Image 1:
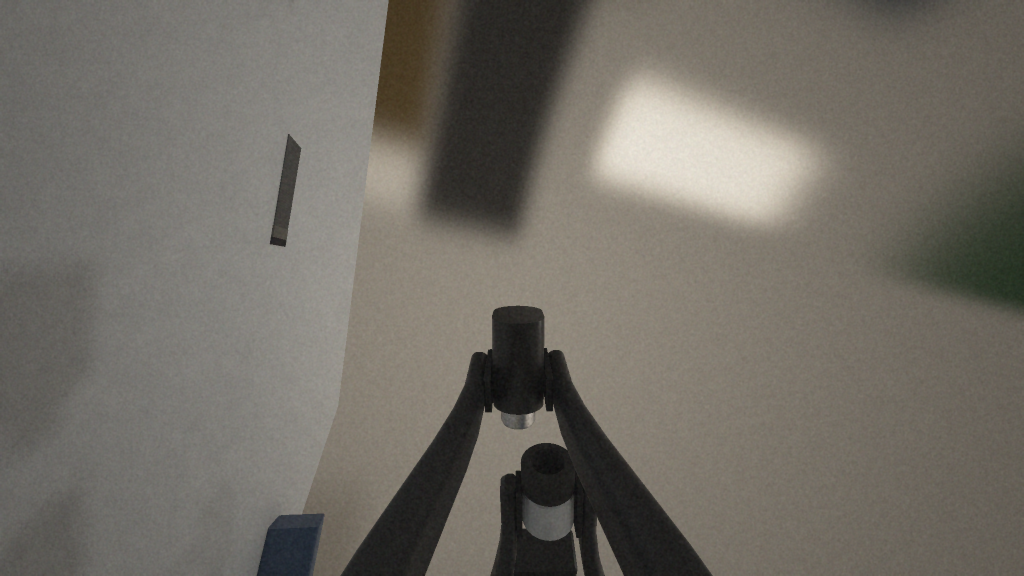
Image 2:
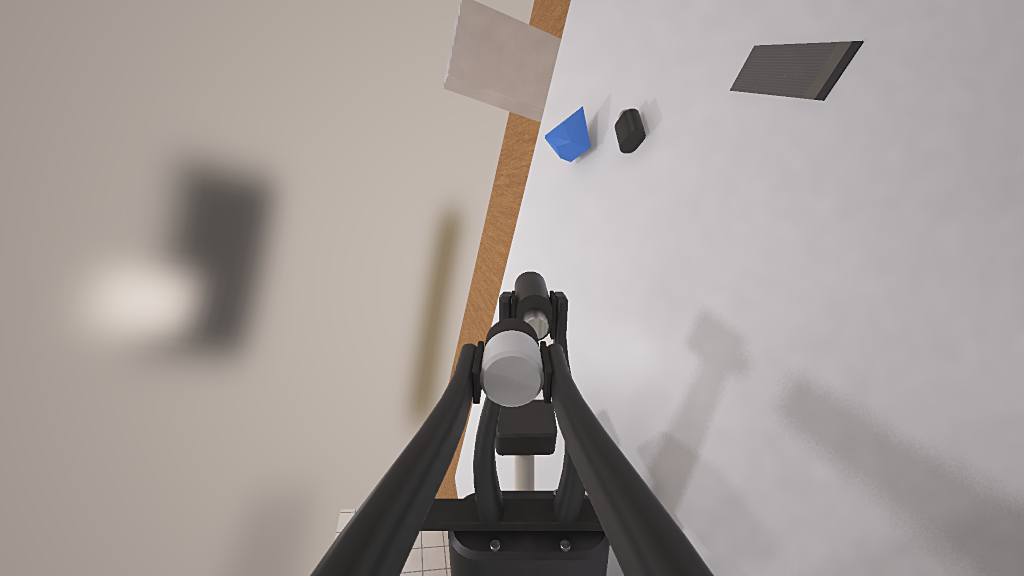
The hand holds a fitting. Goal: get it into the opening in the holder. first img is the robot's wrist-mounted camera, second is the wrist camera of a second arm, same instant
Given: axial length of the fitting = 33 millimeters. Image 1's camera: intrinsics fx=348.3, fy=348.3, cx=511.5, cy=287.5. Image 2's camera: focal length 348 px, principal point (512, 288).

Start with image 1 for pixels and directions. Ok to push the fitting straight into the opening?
Not yet. Tilt the fitting's back end 7° towards the camera, pivoting on its leading end. Shift the fitting 9 mm right and 4 mm away from the camera. Then push it straight in.
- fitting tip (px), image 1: (518, 420)
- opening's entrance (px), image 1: (547, 461)
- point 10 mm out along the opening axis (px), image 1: (547, 435)
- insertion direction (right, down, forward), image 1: [0.03, 0.96, 0.28]
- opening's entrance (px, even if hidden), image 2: (511, 341)
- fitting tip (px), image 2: (535, 329)
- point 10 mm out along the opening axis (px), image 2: (511, 329)
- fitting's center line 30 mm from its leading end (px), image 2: (530, 295)
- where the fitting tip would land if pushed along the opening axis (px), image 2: (539, 351)
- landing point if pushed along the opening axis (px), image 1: (519, 469)
